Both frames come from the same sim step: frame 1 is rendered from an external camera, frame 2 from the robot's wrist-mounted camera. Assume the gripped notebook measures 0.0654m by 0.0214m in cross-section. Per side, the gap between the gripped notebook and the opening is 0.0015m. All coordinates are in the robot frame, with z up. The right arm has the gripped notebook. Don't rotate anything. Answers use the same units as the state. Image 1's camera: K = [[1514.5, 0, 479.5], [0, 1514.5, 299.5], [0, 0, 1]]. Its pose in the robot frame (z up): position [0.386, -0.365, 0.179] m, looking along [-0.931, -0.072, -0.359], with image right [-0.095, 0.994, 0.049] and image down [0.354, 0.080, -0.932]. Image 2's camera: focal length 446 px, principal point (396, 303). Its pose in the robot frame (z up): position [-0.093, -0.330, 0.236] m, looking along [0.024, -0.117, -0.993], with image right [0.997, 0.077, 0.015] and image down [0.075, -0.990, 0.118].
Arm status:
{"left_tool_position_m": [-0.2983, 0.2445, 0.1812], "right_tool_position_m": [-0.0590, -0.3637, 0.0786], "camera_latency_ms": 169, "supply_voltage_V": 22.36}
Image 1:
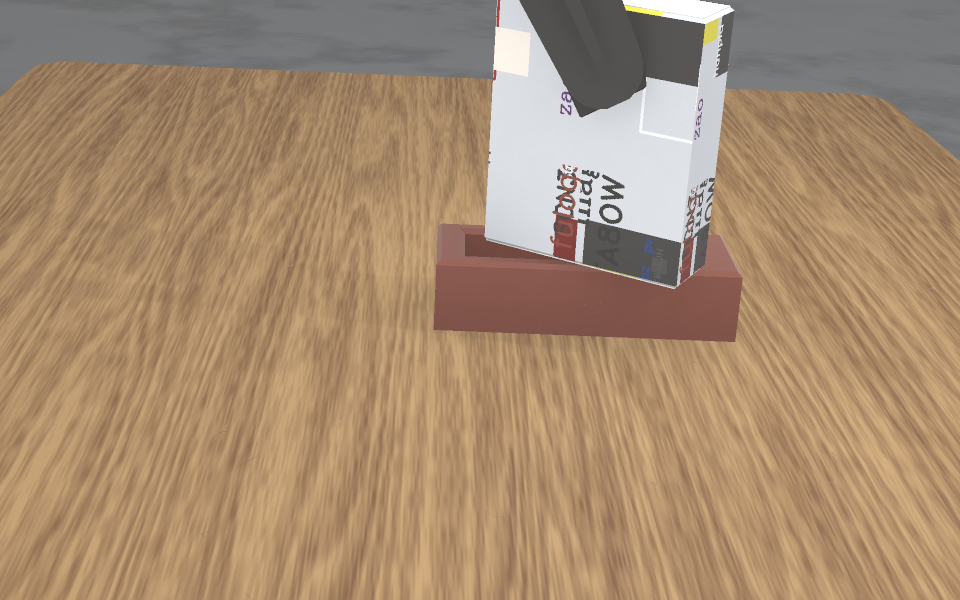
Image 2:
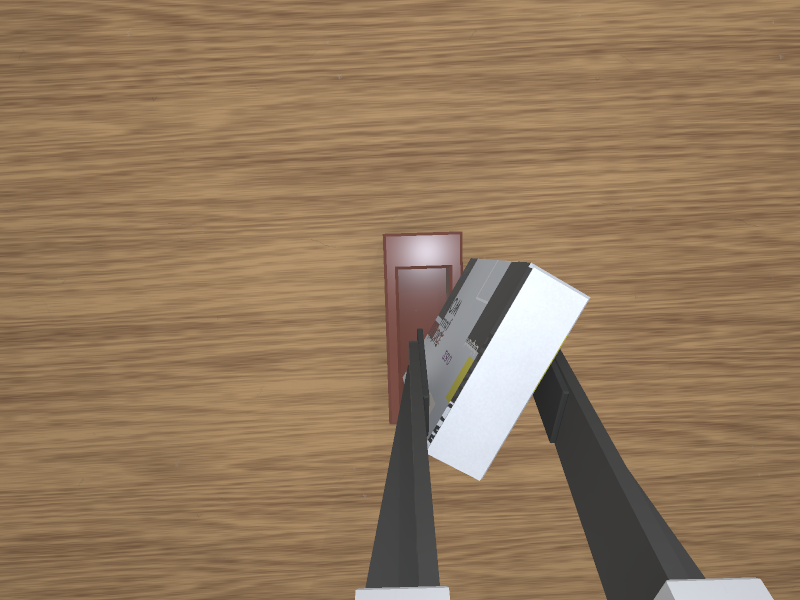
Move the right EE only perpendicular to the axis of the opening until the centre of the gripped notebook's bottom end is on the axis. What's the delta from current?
[-0.0136, -0.0067, 0.0000]
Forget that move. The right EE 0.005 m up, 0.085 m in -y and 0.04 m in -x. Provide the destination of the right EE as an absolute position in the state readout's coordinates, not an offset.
[-0.0990, -0.4487, 0.0836]
